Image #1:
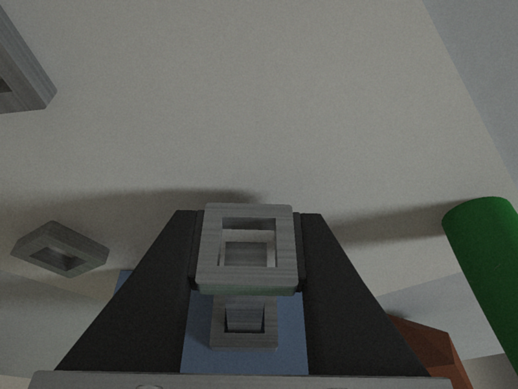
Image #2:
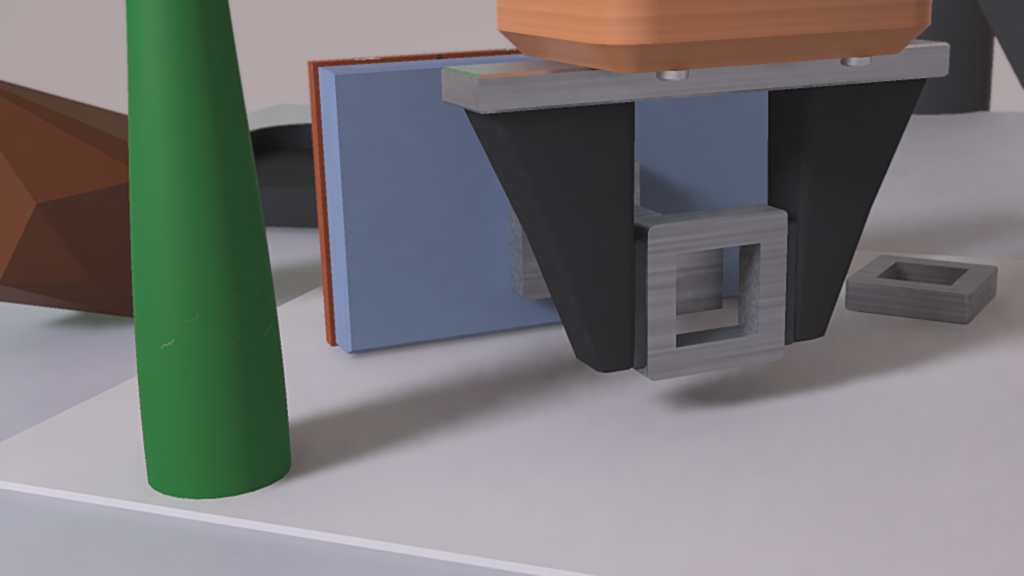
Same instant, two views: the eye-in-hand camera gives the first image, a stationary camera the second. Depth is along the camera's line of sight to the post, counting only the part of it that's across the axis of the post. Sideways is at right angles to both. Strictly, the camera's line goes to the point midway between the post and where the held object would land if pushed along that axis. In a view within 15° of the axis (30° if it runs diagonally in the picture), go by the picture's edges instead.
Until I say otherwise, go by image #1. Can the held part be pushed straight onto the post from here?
Yes. It's lined up and straight, so push it straight on.
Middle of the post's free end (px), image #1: [245, 260]
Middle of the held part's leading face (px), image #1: [247, 252]
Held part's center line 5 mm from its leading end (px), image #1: [247, 244]
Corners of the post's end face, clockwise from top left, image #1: [225, 241], [266, 242], [267, 280], [222, 279]
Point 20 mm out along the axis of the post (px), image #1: [246, 224]
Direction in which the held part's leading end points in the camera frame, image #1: [-0.03, 0.64, 0.77]
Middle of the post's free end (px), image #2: [690, 277]
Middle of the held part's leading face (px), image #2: [698, 286]
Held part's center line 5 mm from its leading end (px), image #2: [712, 292]
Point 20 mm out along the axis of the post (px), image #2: [749, 303]
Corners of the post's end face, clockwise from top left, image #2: [657, 245], [723, 236], [722, 308], [657, 318]
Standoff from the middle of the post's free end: 3.7 mm
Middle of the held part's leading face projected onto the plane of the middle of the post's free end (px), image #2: [687, 281]
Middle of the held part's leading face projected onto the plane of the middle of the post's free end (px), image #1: [247, 258]
